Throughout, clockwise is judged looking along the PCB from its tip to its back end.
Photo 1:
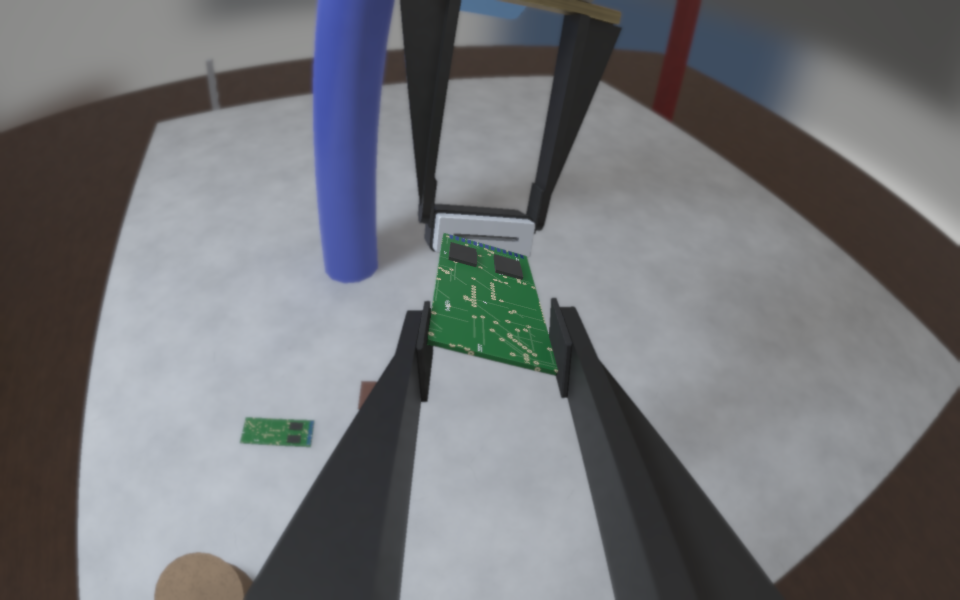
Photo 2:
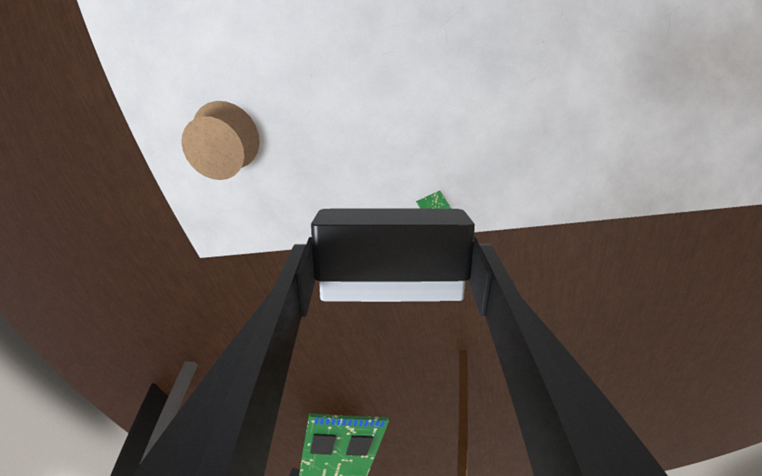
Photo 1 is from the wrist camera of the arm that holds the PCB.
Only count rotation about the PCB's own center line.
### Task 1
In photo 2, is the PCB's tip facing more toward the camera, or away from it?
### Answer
toward
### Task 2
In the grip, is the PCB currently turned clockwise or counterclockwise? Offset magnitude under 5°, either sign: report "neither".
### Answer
counterclockwise
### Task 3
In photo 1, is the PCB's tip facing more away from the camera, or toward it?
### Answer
away
